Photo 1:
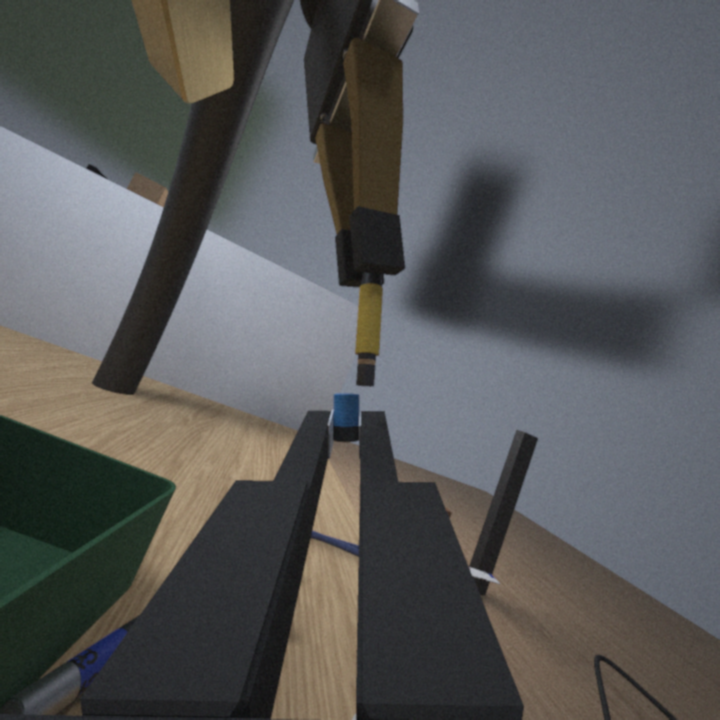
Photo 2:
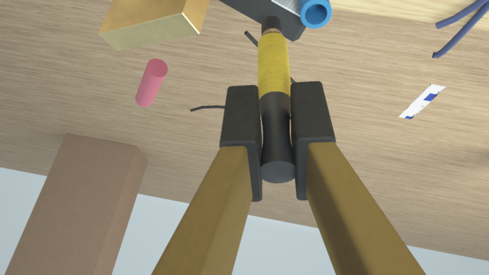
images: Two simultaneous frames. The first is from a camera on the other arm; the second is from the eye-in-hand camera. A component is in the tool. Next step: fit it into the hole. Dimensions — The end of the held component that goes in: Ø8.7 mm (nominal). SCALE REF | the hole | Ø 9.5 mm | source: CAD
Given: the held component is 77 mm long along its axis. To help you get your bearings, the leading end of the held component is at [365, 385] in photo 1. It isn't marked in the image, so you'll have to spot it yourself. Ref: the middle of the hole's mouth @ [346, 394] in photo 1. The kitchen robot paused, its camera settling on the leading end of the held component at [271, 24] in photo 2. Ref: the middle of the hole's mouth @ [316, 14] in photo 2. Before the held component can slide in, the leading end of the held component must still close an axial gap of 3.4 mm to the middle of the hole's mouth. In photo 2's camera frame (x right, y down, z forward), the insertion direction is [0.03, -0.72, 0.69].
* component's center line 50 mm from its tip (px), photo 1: [371, 286]
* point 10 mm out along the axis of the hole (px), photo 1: [346, 375]
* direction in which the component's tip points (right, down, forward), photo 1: [-0.07, 0.98, -0.17]
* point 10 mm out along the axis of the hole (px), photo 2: [318, 26]
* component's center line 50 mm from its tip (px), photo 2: [275, 105]
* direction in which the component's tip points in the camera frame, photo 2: [0.03, -0.76, 0.65]
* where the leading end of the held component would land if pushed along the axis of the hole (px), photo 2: [271, 20]
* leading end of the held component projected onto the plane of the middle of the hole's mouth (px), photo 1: [365, 393]

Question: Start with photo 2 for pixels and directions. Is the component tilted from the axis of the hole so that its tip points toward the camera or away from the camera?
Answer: toward

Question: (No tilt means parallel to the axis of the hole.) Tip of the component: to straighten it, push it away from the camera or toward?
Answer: Away

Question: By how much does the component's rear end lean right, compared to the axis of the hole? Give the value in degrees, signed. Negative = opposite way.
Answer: -1

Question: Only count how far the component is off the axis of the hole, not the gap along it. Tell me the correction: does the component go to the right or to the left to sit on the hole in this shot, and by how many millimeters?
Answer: To the right, 19.3 millimeters

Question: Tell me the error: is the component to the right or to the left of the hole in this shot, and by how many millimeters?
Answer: To the left, 19.3 millimeters
